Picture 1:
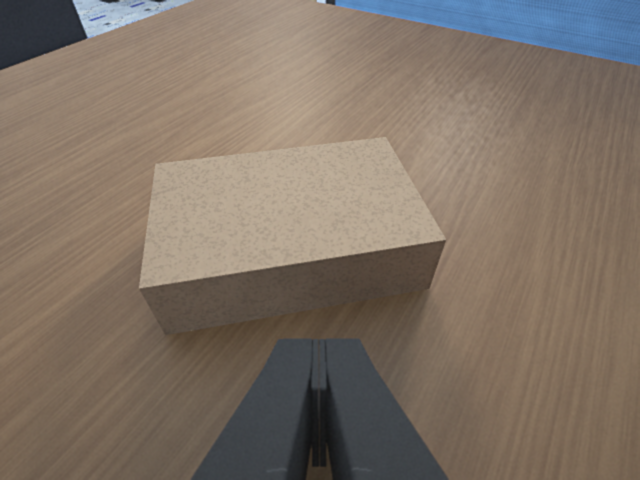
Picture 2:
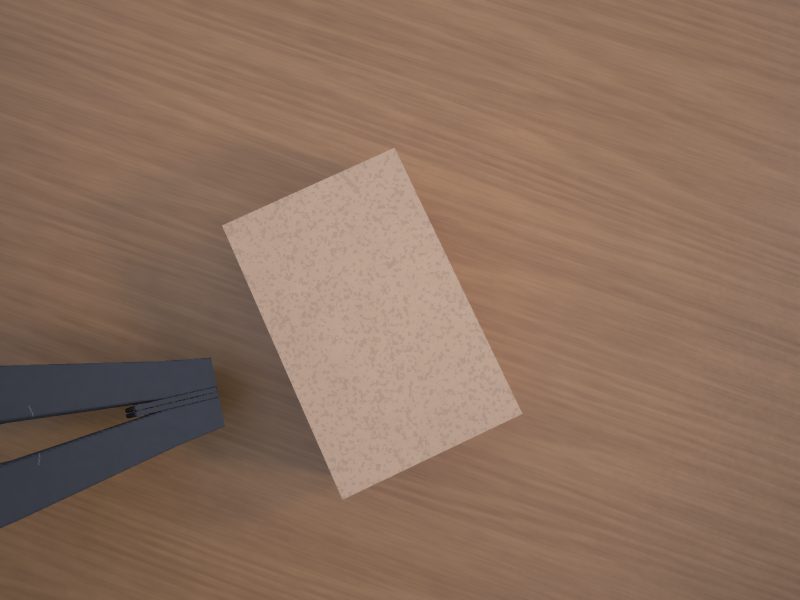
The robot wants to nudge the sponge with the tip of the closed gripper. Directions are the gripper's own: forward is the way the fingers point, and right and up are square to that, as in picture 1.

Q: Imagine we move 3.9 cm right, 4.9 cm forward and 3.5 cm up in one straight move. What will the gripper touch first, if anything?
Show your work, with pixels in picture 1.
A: Path of the gripper's tip: [318, 371] to [421, 220]
Height above the table: 1.4 cm to 1.4 cm
After 3.1 cm, a finger hits the sponge at [338, 265].
Answer: The sponge
